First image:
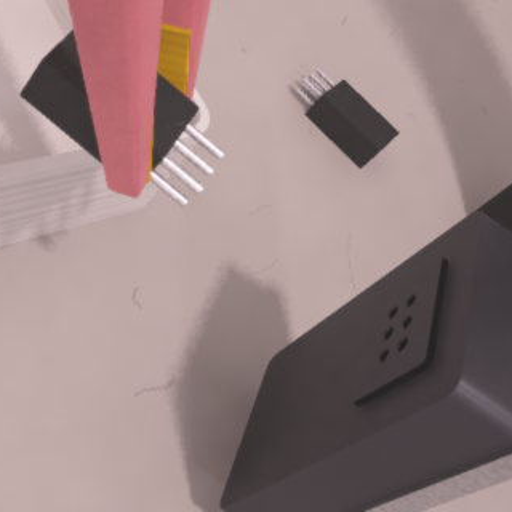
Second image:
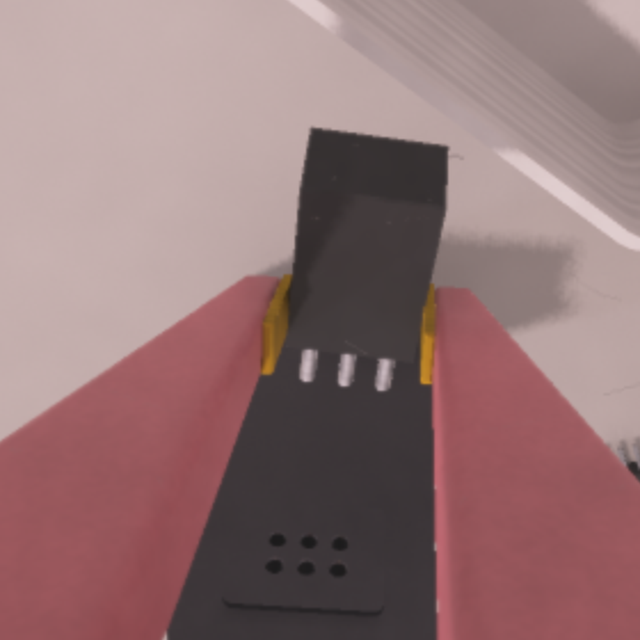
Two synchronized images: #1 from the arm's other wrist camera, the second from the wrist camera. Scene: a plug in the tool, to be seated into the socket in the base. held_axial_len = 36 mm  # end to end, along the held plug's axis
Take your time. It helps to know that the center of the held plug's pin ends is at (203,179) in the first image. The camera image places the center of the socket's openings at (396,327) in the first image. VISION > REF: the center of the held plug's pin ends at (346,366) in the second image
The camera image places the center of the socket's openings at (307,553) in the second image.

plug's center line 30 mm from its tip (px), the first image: (77,73)
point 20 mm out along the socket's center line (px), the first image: (303,263)
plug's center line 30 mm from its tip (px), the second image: (371,202)
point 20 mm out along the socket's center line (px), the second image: (312,474)
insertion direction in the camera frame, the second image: [-0.09, 0.75, 0.66]
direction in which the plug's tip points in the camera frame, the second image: [-0.13, 0.68, 0.72]
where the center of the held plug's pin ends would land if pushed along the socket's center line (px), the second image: (331,553)
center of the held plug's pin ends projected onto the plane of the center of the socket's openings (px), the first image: (398,313)
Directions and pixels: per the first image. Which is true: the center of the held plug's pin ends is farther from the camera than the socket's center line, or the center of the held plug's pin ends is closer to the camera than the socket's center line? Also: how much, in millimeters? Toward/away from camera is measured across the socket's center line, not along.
farther, 3 mm
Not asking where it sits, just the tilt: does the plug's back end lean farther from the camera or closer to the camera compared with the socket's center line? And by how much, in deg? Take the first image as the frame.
closer, 2 deg
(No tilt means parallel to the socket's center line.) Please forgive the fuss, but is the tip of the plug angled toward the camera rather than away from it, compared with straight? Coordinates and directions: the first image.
No
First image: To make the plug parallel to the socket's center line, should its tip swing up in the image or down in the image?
up
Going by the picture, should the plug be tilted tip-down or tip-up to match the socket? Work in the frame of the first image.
tip-up
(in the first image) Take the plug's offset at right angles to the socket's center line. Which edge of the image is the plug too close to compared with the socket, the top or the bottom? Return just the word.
top
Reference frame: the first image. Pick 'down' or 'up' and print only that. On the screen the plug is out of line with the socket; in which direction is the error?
up
